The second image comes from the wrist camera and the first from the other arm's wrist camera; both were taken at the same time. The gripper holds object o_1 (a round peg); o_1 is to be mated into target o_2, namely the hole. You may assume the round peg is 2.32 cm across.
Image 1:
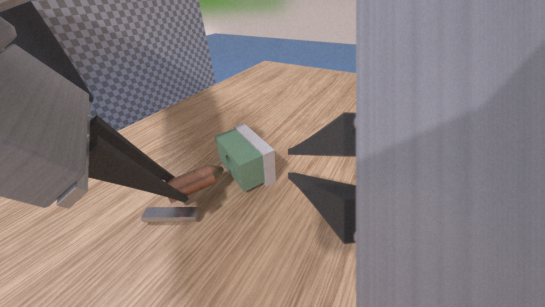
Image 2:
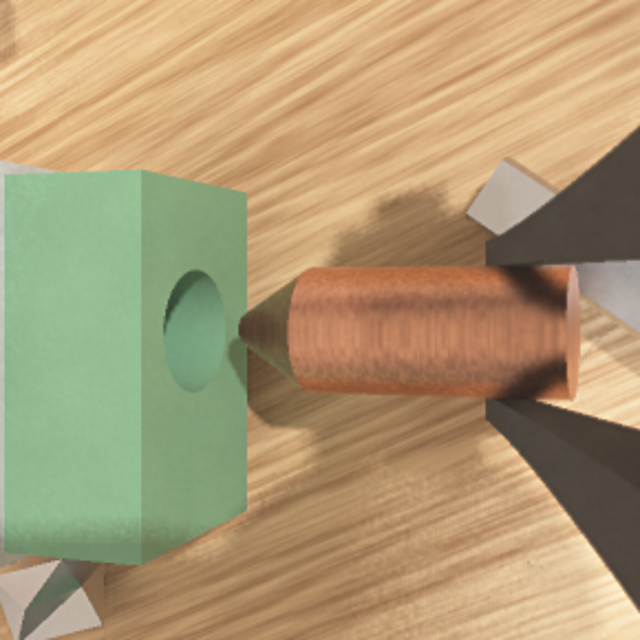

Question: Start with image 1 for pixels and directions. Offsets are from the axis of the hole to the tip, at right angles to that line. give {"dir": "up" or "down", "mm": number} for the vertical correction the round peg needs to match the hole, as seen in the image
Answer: {"dir": "up", "mm": 1.2}

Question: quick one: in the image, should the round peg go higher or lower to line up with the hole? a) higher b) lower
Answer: a
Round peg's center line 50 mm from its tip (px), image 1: [178, 188]
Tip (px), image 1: [222, 168]
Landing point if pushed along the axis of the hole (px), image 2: [199, 328]
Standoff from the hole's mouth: 9.6 mm
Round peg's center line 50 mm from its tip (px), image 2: [506, 332]
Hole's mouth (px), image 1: [230, 164]
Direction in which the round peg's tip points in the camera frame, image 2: [-0.96, 0.00, 0.27]
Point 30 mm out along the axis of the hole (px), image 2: [344, 333]
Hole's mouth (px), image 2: [196, 330]
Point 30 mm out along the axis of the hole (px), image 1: [205, 175]
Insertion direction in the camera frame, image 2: [-0.96, 0.00, 0.27]
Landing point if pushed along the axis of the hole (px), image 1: [230, 165]
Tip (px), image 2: [245, 328]

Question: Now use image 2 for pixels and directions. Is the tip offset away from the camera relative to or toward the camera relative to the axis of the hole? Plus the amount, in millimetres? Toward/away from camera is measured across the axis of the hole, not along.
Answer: Away, 1.2 mm

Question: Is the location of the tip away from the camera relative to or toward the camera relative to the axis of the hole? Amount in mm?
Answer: Away, 1.2 mm
